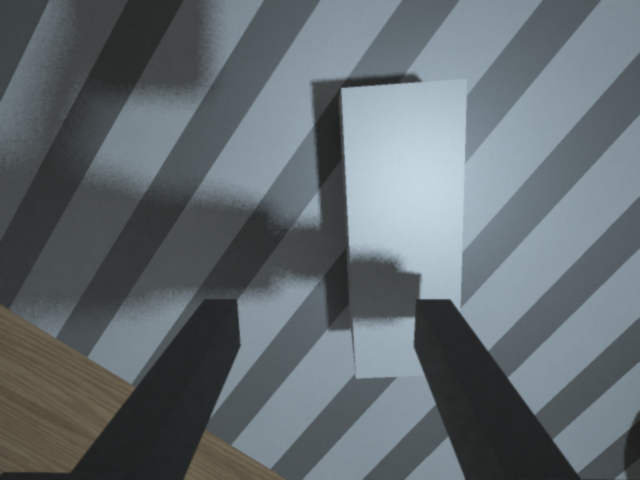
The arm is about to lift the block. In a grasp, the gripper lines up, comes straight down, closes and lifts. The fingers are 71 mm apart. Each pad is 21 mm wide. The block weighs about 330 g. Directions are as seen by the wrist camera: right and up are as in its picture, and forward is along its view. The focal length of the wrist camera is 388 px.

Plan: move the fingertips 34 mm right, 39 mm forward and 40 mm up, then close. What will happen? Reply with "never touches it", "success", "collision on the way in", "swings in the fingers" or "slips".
success

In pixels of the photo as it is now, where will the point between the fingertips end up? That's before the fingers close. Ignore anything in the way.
(392, 227)

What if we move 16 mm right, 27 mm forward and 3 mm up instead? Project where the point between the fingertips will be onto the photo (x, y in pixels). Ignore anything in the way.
(360, 304)

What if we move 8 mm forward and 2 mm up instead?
(326, 314)

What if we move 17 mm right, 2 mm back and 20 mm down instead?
(368, 374)

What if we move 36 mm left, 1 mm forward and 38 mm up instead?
(237, 228)
